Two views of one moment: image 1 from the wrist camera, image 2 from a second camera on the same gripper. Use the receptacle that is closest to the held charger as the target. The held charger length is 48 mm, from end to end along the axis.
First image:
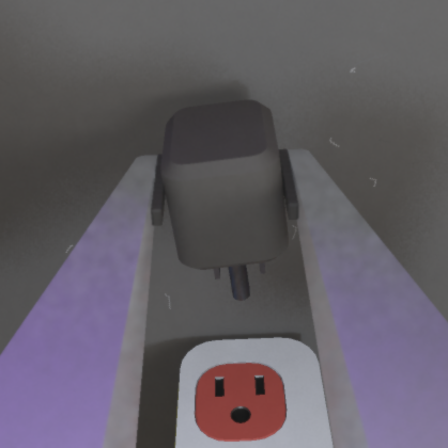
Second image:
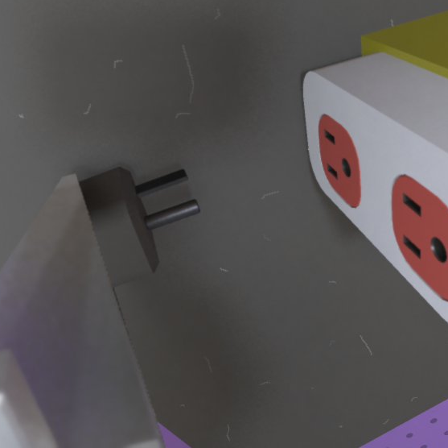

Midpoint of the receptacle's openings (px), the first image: (240, 398)
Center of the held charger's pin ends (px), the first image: (240, 281)
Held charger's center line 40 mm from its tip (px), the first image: (221, 156)
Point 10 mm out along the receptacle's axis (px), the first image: (239, 375)
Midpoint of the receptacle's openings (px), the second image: (337, 160)
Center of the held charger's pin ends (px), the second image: (194, 197)
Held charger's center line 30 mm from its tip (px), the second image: (108, 227)
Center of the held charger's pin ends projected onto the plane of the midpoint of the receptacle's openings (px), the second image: (338, 158)
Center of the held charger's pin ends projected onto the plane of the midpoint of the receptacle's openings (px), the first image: (244, 401)

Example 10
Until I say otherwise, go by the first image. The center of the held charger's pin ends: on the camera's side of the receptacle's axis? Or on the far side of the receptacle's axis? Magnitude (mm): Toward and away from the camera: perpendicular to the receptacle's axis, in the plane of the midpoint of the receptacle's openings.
Camera's side, 1 mm

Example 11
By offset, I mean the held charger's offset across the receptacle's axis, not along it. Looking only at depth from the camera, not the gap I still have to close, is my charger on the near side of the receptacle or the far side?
It's on the near side.

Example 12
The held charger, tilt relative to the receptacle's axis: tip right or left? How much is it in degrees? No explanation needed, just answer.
Right, 5.5°

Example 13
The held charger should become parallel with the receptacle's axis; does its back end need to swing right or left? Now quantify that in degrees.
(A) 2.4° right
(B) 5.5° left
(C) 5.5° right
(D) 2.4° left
C

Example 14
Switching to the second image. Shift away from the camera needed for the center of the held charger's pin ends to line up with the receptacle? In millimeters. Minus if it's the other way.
+1

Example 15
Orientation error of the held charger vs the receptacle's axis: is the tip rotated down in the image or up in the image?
Up

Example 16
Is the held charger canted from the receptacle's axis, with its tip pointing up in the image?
Yes
